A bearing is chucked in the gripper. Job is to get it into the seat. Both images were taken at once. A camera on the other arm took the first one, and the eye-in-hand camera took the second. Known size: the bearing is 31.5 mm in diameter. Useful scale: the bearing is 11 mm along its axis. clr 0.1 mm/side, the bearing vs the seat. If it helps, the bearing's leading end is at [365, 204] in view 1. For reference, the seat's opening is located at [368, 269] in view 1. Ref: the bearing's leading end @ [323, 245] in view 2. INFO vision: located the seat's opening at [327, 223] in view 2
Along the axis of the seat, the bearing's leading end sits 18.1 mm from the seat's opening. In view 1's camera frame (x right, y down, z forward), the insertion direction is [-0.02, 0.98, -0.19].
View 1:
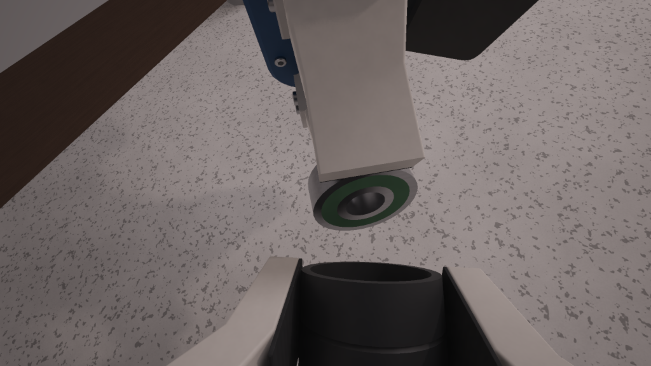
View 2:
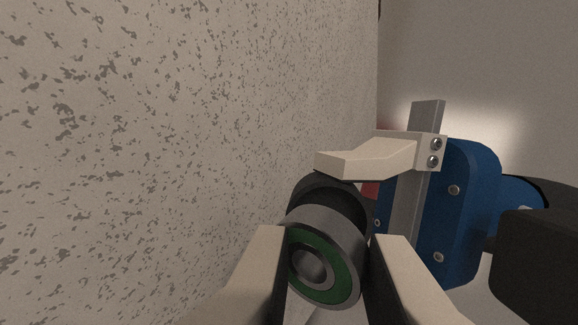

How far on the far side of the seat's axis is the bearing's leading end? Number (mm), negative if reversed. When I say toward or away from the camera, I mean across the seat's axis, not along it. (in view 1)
+2.6
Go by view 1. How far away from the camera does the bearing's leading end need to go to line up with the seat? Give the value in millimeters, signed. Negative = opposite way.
-2.6
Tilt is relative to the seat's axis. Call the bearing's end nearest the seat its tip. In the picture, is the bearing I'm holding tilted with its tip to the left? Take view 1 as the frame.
No
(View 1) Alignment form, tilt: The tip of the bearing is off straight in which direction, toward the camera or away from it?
The tip is off straight by 25.0° toward the camera.
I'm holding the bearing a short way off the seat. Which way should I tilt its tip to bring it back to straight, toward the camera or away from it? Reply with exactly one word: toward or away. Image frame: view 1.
away
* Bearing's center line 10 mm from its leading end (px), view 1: [356, 178]
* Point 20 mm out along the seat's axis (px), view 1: [366, 197]
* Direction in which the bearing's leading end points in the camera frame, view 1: [0.19, 0.77, -0.61]
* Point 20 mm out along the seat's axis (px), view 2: [331, 249]
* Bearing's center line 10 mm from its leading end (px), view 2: [309, 265]
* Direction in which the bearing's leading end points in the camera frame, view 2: [0.55, -0.33, 0.76]
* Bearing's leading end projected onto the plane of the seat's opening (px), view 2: [321, 222]
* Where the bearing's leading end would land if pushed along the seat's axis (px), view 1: [366, 268]
